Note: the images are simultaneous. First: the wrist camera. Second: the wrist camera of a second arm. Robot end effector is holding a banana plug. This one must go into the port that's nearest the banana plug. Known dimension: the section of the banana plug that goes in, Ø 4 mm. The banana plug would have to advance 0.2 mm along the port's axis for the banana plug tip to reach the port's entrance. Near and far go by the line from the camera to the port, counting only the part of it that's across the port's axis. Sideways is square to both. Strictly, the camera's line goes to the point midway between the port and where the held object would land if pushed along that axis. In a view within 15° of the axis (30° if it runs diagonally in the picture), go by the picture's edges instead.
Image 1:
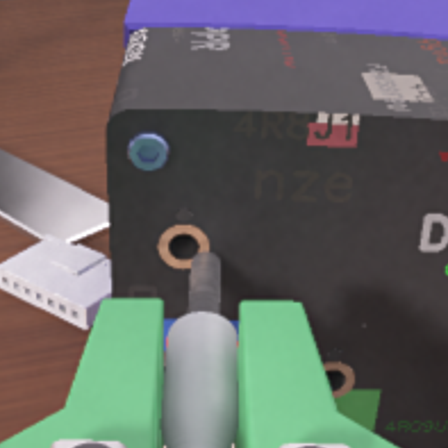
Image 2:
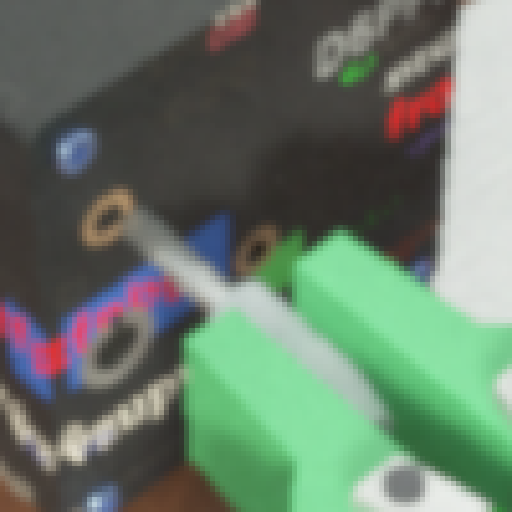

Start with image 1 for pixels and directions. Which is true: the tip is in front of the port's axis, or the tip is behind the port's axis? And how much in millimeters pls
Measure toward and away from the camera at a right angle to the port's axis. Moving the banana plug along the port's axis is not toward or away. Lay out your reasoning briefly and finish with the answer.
Image 1: tip at (205, 261), port at (183, 247)
Image 2: tip at (130, 218), port at (107, 218)
Let g be the gap along the axis, d the offset away from image 1's camera, and s the offset to the right in image 1
s ≈ 3.0 mm
In image 1 it looks 1.9 mm out along the axis: 0.5 g + 0.87 d - 0.02 s = 1.9
In image 2 it looks 2.0 mm out along the axis: 0.84 g + 0.47 d + 0.27 s = 2.0
Solving: g = 0.2 mm, d = 2.1 mm
So: behind, 2.1 mm

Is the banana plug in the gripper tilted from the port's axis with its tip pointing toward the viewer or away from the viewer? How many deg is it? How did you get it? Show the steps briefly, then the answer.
If it were straight, the banana plug would be seen about 31° from end-on
It's seen about 32° from end-on
Its tail end leans 32 - 31 = 1° away from the viewer, so its tip points toward the viewer
So: toward, 1°

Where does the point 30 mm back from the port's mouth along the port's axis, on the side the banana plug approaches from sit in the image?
(178, 384)

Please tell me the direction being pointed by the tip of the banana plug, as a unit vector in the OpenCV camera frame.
[0.03, -0.63, 0.78]

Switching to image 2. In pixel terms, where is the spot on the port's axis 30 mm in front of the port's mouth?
(292, 373)

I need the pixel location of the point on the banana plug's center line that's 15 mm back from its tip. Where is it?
(217, 296)

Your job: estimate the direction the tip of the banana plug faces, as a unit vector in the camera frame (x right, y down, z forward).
[-0.65, -0.55, 0.53]

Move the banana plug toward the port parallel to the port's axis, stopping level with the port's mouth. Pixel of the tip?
(129, 218)

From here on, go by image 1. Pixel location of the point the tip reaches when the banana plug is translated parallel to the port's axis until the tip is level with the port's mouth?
(205, 261)
